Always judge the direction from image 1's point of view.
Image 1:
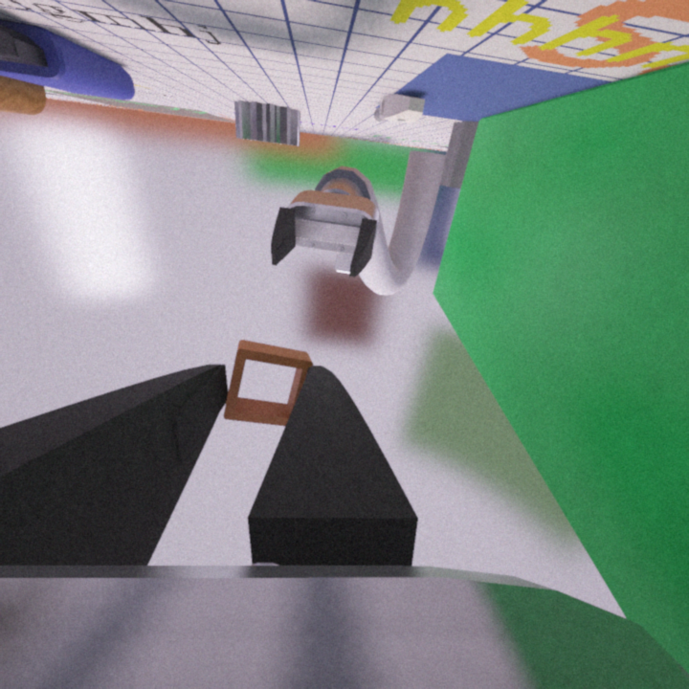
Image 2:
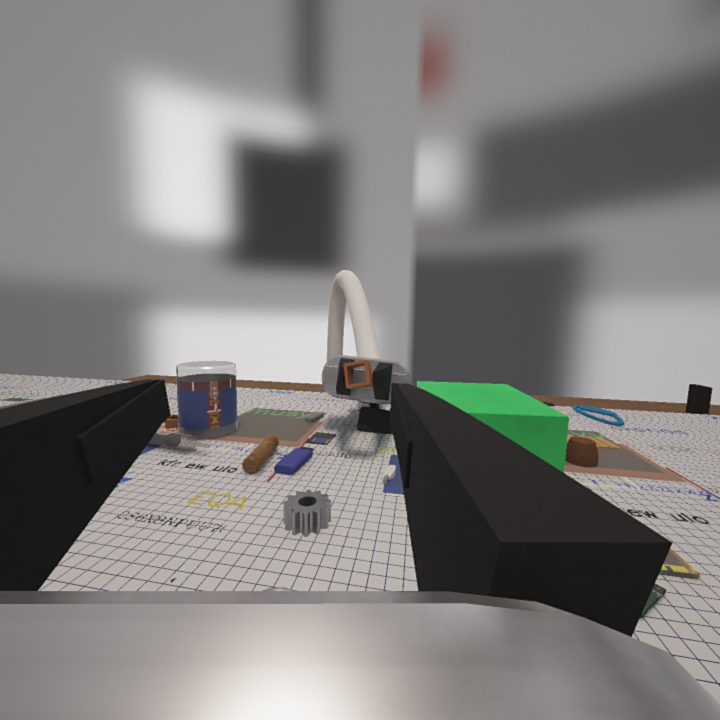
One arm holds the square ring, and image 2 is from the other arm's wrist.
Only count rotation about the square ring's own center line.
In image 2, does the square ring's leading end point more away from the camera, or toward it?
toward
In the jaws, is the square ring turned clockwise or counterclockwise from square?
clockwise
